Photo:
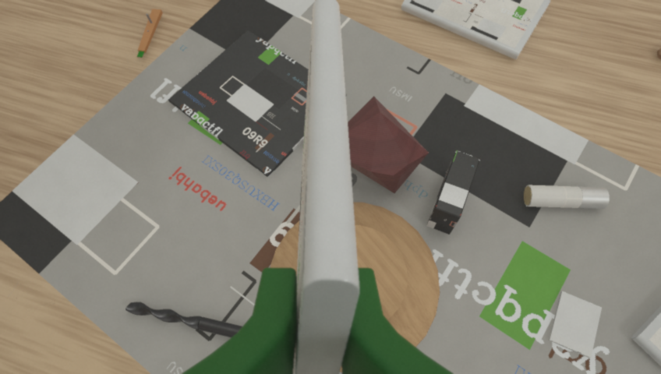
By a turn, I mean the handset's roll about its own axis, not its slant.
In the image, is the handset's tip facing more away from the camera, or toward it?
Away
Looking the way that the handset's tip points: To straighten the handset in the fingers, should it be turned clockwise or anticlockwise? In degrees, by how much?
4° anticlockwise
